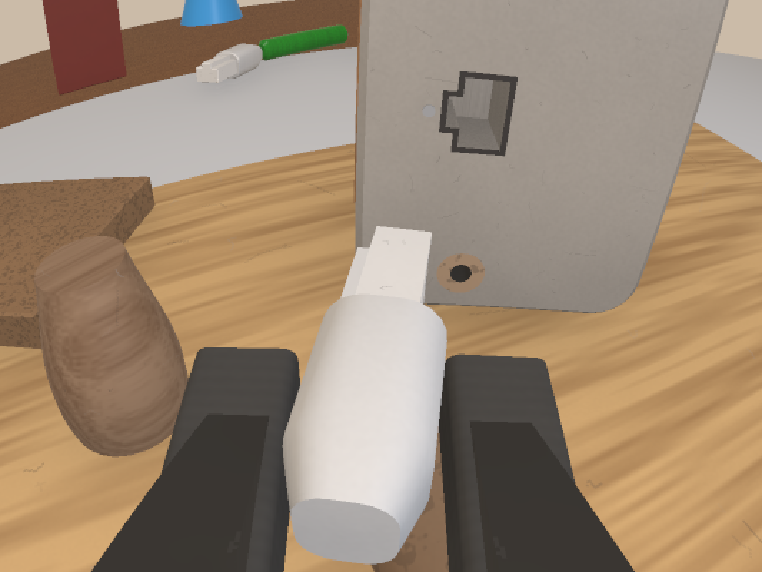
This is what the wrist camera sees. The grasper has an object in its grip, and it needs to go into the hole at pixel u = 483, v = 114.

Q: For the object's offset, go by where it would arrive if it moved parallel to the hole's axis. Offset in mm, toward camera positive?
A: -7.8 mm
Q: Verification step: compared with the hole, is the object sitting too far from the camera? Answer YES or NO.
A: YES
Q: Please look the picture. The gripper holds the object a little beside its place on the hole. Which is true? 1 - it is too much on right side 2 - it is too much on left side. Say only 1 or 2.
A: 2
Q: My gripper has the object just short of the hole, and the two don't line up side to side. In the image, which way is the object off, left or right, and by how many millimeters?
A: Left, 14.6 mm
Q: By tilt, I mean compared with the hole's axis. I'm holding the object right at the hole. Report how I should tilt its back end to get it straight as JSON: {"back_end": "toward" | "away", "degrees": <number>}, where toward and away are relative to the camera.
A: {"back_end": "away", "degrees": 2}
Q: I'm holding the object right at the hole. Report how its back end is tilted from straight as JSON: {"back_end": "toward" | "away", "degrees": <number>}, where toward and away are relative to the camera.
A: {"back_end": "toward", "degrees": 2}
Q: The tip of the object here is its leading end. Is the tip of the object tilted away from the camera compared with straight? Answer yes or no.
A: yes
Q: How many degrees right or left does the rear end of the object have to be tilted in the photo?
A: 7° right.
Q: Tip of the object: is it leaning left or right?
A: Right.
